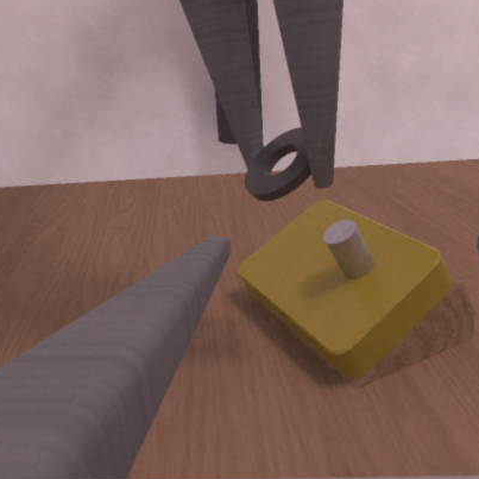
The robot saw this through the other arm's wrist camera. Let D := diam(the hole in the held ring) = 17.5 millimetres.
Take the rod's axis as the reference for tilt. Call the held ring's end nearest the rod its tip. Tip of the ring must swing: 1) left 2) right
1
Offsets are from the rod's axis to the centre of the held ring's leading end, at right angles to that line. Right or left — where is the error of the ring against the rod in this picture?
Left
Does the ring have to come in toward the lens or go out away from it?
out
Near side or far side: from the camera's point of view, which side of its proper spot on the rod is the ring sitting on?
Near side
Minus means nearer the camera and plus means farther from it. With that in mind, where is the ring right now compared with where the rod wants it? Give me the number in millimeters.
-1.6 mm
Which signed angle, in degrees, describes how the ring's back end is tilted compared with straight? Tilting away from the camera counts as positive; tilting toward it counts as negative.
-5°
